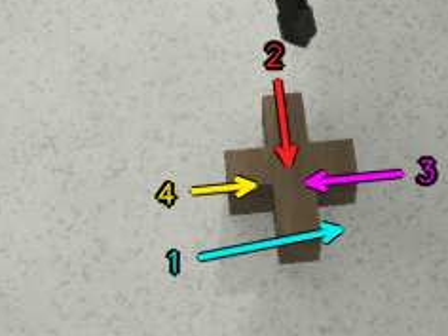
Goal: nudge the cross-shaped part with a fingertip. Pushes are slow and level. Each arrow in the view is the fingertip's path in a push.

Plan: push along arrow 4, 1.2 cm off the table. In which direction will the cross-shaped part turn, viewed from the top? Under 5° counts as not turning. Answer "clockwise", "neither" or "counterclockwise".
neither
